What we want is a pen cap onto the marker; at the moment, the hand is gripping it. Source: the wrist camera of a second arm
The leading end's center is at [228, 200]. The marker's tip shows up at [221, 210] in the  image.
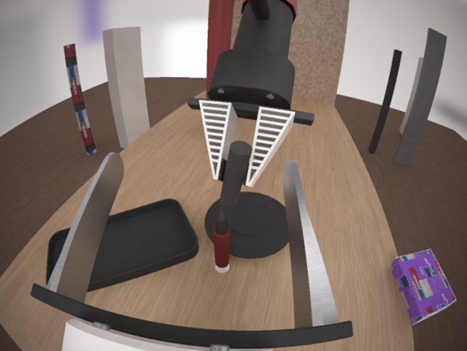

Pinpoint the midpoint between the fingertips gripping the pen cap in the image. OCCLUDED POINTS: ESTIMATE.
[233, 183]
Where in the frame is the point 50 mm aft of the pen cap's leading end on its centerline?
[240, 152]
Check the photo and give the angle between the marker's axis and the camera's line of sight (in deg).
45°
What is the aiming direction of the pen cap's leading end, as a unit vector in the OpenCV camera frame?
[-0.17, 0.69, 0.70]
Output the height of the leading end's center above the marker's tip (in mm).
13.2 mm
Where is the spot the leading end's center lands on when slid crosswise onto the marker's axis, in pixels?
[221, 199]
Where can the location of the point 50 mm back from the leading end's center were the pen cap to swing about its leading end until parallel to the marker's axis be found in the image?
[229, 144]
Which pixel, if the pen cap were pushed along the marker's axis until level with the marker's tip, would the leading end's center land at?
[228, 212]
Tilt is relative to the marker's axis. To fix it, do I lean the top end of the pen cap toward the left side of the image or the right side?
Left side
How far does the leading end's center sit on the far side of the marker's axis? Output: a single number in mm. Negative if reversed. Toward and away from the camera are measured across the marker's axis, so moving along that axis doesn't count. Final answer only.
-1.5
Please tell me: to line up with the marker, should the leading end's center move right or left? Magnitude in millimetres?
left, 5.5 mm
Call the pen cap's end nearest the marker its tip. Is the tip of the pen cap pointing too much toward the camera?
No
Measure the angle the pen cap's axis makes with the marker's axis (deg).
12°
